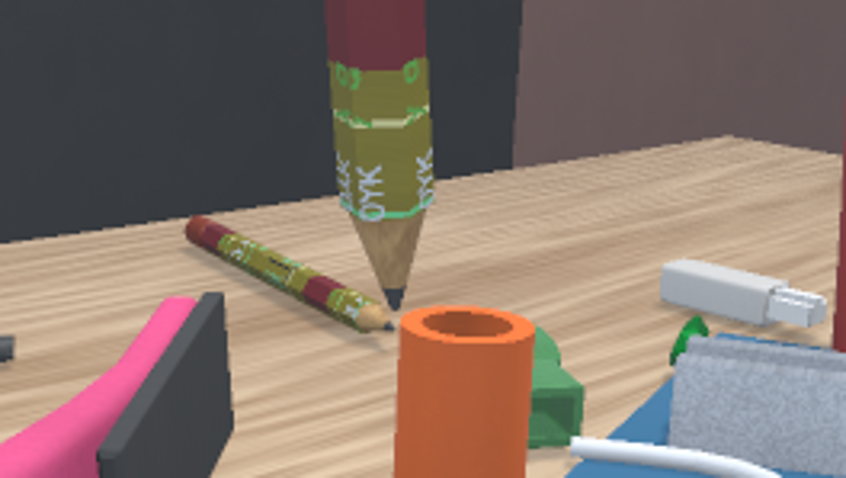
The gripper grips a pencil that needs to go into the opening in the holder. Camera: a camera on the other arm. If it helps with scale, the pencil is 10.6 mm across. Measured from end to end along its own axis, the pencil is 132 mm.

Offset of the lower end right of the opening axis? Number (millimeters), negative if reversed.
-8.7

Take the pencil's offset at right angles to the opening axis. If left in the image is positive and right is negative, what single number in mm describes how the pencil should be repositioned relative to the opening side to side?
-8.7 mm

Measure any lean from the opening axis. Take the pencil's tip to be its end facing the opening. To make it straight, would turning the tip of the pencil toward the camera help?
Yes

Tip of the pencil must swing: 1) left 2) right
1

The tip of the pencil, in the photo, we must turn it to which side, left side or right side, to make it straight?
left

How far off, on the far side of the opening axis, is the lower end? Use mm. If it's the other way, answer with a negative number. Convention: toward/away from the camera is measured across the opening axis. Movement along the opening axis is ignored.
-14.0
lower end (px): (395, 308)
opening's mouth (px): (467, 324)
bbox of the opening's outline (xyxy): [421, 311, 513, 337]
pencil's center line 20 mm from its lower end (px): (383, 146)
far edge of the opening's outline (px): (467, 311)
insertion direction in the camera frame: [-0.07, 0.99, 0.12]
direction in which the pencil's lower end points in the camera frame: [0.02, 0.95, 0.32]
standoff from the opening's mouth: 5.4 mm
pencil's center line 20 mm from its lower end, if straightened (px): (404, 137)
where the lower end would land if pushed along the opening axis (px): (393, 353)
